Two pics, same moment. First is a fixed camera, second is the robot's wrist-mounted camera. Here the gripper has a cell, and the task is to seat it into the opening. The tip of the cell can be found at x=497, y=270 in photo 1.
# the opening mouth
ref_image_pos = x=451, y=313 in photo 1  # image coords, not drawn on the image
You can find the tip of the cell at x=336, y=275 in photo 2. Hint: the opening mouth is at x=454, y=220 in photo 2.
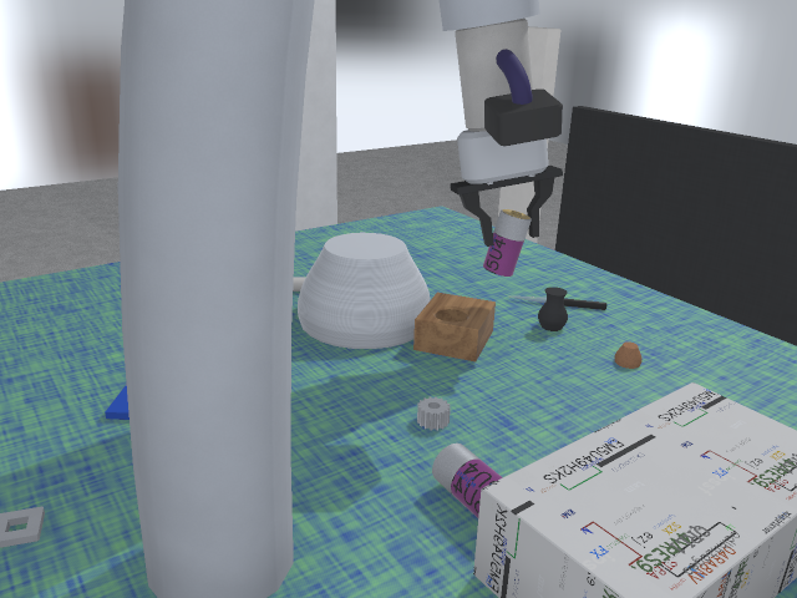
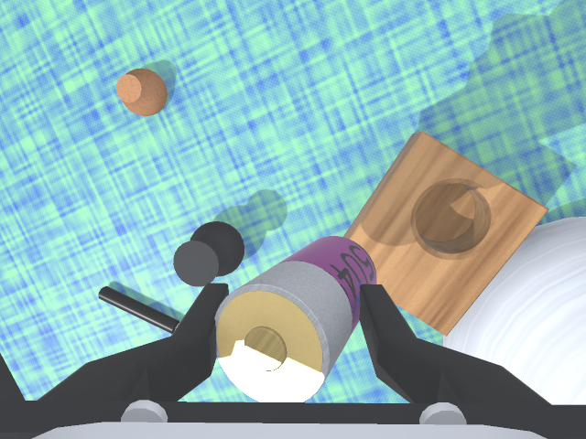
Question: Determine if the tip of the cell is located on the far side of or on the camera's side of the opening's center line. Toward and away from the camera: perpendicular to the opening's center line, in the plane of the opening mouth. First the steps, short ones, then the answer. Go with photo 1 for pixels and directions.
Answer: Photo 1: tip at x=497, y=270, opening at x=451, y=313
Photo 2: tip at x=336, y=275, opening at x=454, y=220
Let g be the gap along the axis, d the offset away from photo 1's camera, and s the offset to the right in photo 1
s ≈ 35.1 mm
In photo 1 it looks 38.5 mm out along the axis: 0.91 g + 0.42 d - 0.01 s = 38.5
In photo 2 it looks 35.4 mm across the axis (down is positive): 0.96 d + 0.29 s = 35.4
Solving: g = 30.6 mm, d = 26.3 mm
Answer: Far side
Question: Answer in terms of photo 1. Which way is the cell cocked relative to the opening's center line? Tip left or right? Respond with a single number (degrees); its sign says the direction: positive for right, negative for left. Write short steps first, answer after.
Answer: Tip at x=497, y=270
50 mm back along its center line: x=516, y=214
If it were straight, that would be at x=502, y=212
The difference has a component of 13.5 px right
At about 1.25 px/mm, that's 13.5 / 1.25 = 10.8 mm
Its tail end leans asin(10.8 / 50) = 12° that way, so its tip points left
Answer: -12
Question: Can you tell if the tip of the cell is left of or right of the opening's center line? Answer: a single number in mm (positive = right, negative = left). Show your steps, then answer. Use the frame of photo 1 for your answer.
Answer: Tip at x=497, y=270, opening at x=451, y=313
Gap along the axis ≈ 30.9 mm
Pushed straight in, it lands at x=494, y=304
Its miss has a component of 42.1 px right
Scale that way ≈ 1.2 px/mm
Offset = 42.1 / 1.2 = 35.1 mm
Answer: 35.1
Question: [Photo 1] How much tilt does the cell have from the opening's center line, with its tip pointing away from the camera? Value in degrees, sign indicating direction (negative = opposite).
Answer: -4
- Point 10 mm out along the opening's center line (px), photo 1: x=452, y=302
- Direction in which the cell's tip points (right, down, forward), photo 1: [-0.25, 0.90, 0.36]
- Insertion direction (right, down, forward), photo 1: [-0.03, 0.92, 0.40]
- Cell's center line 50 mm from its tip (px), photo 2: x=266, y=347
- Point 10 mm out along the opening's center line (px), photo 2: x=461, y=225
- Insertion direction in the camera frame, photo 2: [0.16, -0.18, 0.97]
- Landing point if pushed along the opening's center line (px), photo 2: x=340, y=250
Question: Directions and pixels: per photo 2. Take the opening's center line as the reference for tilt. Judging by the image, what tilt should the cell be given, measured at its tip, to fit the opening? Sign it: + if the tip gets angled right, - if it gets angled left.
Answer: -13°
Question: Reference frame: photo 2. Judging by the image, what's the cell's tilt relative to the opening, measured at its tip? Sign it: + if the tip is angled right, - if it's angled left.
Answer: 13°
